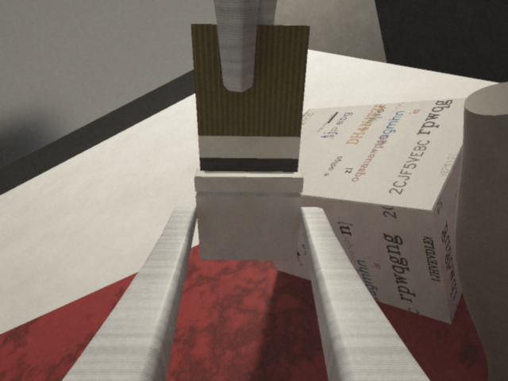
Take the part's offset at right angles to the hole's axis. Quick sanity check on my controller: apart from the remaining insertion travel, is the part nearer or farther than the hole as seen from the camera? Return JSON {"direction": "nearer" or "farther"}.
{"direction": "nearer"}
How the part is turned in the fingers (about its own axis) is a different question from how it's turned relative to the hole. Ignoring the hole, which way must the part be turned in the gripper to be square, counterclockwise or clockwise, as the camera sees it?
It must be turned clockwise in the gripper.
